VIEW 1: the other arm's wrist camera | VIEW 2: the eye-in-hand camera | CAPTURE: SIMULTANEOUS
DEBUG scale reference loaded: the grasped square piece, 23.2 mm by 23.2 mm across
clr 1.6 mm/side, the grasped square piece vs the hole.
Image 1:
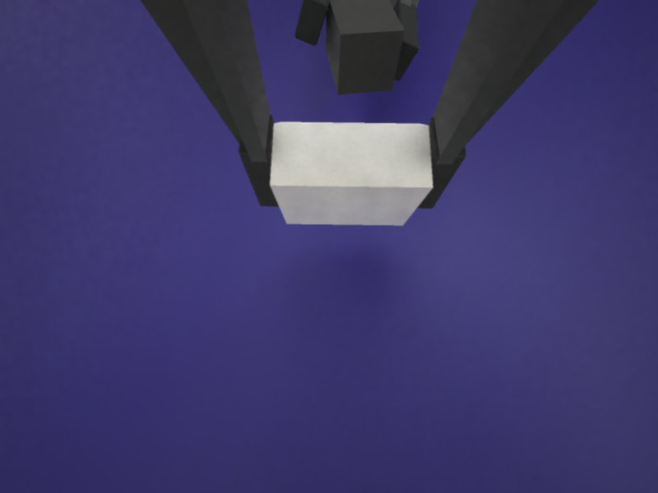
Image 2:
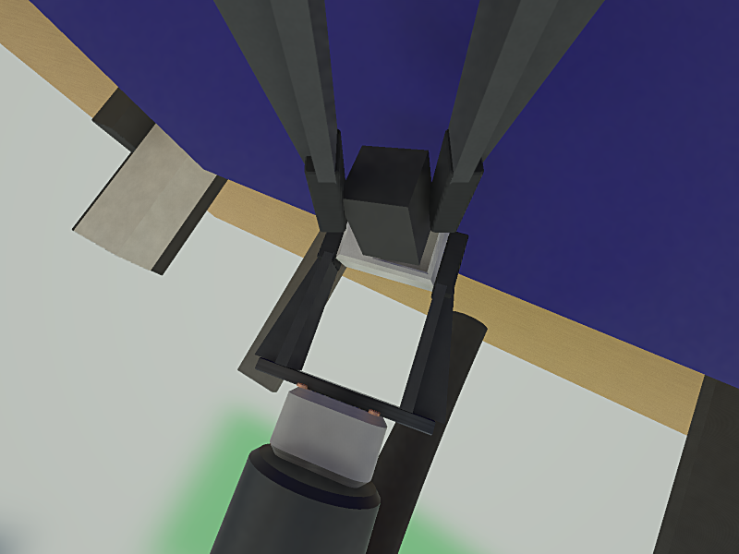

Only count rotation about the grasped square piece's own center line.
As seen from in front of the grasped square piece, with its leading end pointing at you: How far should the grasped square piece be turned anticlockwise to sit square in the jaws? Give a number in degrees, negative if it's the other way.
-19
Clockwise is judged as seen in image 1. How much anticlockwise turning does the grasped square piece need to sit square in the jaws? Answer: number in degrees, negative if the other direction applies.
-19
